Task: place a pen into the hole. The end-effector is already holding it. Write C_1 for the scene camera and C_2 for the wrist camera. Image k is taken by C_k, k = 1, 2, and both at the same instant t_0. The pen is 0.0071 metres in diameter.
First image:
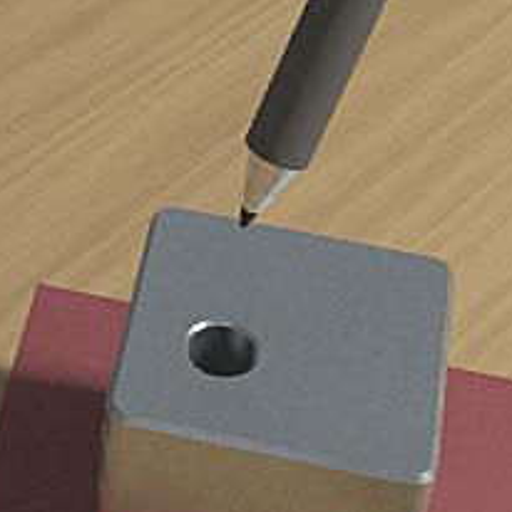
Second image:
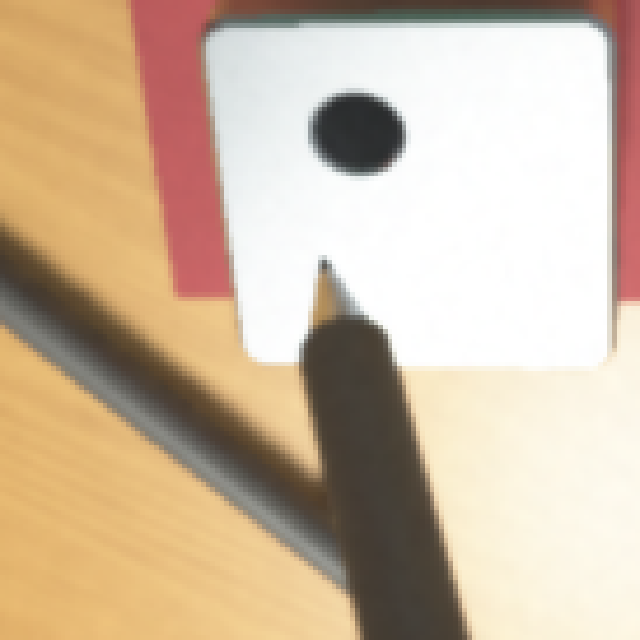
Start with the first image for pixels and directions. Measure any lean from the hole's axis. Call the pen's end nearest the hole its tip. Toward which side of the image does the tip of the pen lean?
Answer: Left
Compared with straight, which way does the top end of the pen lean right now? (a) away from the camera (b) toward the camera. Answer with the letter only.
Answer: a
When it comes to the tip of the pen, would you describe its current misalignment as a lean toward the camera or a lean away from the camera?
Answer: Toward
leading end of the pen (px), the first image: (242, 226)
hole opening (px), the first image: (221, 348)
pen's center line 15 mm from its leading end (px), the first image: (297, 106)
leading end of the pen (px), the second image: (322, 257)
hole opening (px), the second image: (357, 134)
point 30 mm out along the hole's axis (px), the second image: (302, 339)
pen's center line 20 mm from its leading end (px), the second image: (371, 458)
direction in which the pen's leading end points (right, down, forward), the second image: [-0.20, -0.81, 0.56]
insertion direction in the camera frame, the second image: [0.10, -0.68, 0.73]
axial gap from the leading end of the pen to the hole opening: 1.9 cm
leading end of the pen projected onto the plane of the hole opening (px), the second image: (356, 135)
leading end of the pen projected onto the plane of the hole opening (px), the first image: (221, 349)
